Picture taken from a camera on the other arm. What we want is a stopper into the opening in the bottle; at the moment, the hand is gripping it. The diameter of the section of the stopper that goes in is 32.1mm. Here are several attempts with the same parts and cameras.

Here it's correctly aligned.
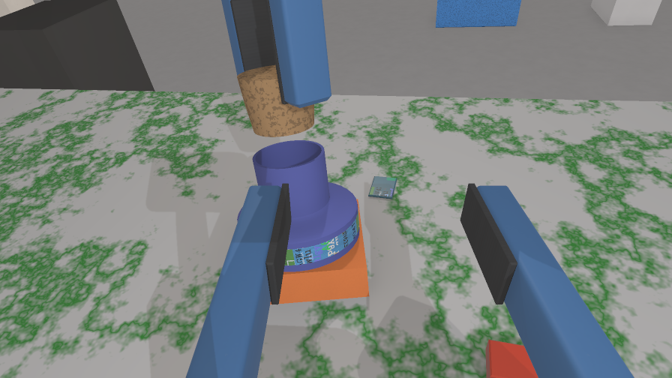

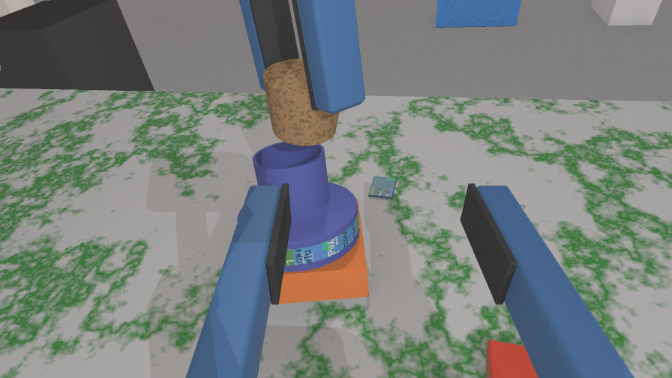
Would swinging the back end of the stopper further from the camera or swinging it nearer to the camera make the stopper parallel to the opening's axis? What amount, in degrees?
Further, 14.5 degrees
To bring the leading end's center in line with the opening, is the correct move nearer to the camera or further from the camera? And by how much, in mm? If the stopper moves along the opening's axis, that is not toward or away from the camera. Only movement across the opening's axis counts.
Further, 8 mm

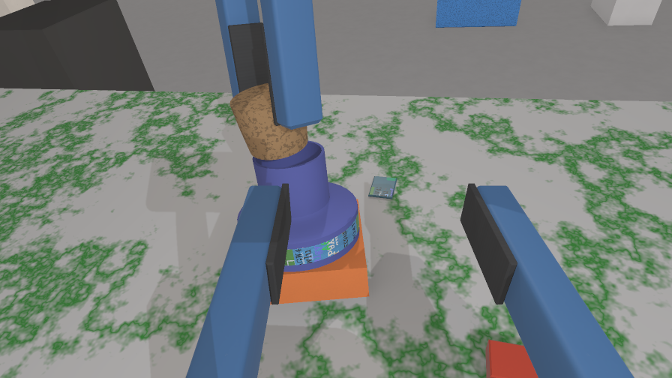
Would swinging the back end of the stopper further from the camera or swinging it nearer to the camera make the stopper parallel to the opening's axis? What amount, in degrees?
Further, 6.7 degrees
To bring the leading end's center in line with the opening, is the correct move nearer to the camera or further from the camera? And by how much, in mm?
Nearer, 3 mm

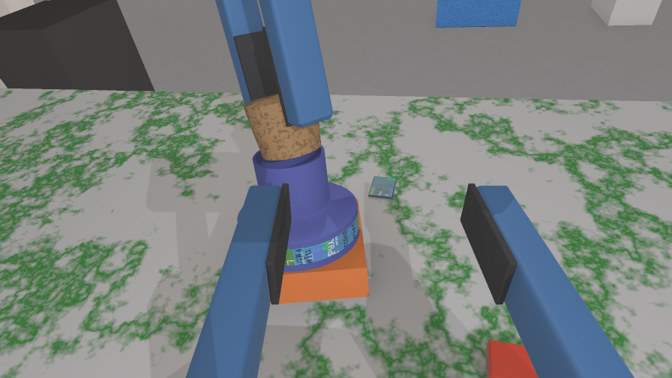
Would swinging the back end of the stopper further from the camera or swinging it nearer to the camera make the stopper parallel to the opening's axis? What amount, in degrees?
Nearer, 6.7 degrees
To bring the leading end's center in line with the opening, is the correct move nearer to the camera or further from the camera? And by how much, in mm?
Further, 2 mm

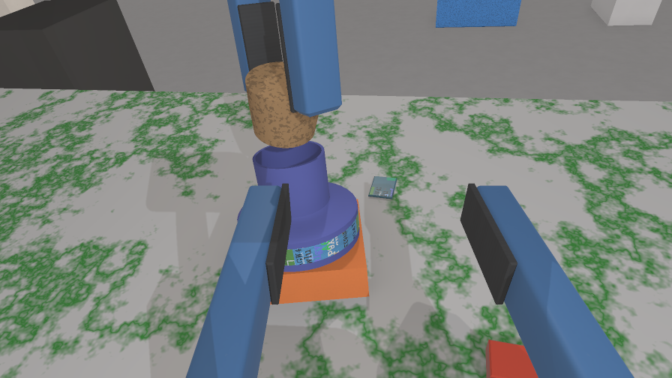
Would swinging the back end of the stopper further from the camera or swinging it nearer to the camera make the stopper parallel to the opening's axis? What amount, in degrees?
Further, 18.8 degrees
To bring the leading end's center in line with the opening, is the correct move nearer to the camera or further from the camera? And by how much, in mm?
0 mm

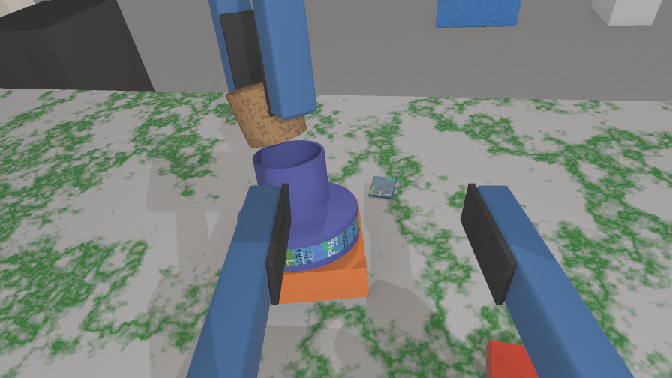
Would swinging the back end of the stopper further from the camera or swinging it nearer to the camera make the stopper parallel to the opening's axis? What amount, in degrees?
Nearer, 7.0 degrees
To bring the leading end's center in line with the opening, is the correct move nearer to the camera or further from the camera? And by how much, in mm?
Nearer, 1 mm

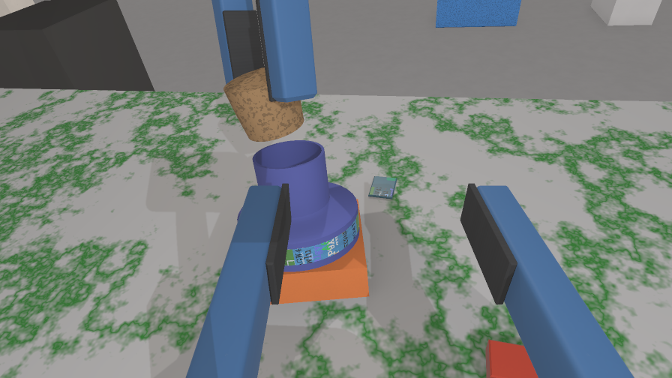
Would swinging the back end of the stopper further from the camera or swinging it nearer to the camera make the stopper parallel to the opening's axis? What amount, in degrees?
Further, 4.1 degrees
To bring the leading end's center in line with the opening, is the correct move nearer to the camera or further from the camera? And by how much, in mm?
Nearer, 9 mm

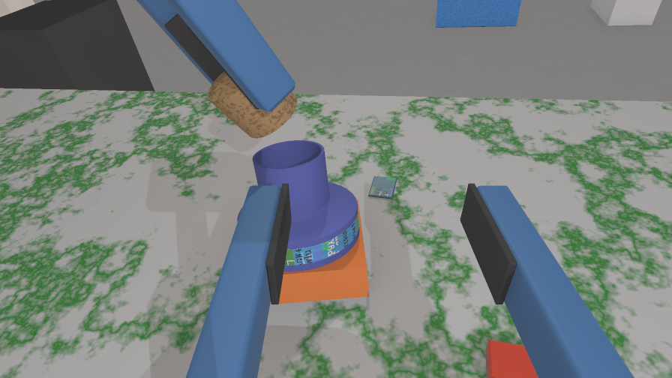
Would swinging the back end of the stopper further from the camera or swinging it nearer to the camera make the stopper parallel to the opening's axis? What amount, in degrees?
Further, 13.0 degrees
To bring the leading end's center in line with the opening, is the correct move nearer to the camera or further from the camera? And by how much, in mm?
Nearer, 6 mm
